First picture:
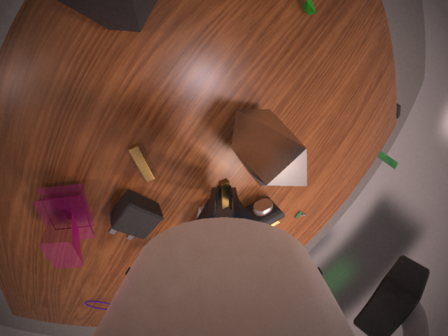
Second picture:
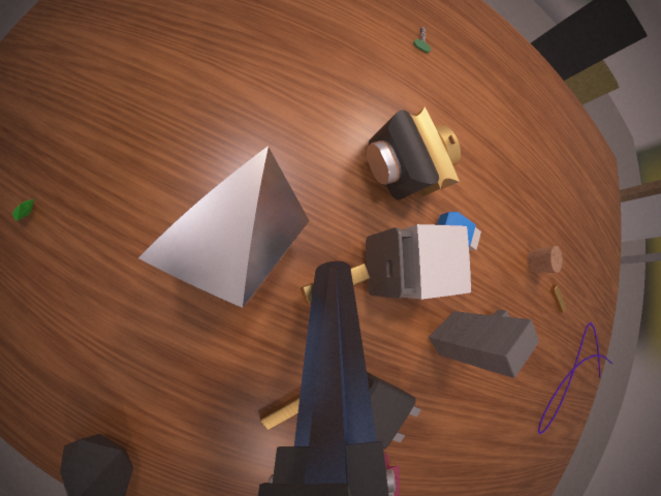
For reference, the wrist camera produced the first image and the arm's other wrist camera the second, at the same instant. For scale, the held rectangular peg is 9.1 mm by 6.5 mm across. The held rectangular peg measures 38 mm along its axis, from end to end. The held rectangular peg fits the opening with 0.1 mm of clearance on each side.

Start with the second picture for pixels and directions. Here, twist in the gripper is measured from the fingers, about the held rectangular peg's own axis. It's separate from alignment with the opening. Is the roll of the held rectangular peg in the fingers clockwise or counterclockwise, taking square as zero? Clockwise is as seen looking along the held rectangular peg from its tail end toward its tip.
Counterclockwise

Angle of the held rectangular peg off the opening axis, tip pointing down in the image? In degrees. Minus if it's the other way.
-17

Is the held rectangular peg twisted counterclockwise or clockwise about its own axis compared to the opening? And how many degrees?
Unclear from this view: probably between 1° clockwise and 29° counterclockwise. I'd look again from closer, or from another side.

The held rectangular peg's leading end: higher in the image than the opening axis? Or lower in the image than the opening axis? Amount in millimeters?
Lower, 1 mm

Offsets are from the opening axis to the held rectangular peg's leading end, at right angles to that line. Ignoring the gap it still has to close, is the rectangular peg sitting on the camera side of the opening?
No

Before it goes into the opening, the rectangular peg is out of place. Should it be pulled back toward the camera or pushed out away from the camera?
Pulled back
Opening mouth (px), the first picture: x=227, y=219
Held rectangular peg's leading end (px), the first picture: x=224, y=205
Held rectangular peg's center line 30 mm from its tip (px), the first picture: x=224, y=186
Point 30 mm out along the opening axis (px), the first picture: x=235, y=198
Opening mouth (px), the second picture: x=389, y=268
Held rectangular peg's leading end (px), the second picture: x=364, y=271
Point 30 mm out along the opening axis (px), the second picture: x=336, y=271
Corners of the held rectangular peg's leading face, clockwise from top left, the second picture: x=359, y=264, x=364, y=262, x=370, y=278, x=365, y=279
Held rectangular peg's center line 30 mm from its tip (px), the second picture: x=317, y=290
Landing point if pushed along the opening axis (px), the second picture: x=379, y=270
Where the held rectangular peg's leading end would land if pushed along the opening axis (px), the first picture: x=222, y=211

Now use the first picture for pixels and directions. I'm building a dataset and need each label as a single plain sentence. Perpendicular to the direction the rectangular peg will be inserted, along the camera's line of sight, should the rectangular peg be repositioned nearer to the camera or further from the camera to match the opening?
It should be repositioned nearer to the camera.
